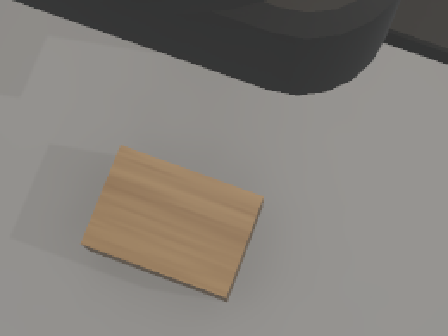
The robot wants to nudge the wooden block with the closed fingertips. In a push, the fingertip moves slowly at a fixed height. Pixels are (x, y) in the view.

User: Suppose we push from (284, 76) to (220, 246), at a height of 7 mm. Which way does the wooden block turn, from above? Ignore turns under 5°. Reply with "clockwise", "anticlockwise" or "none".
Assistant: clockwise
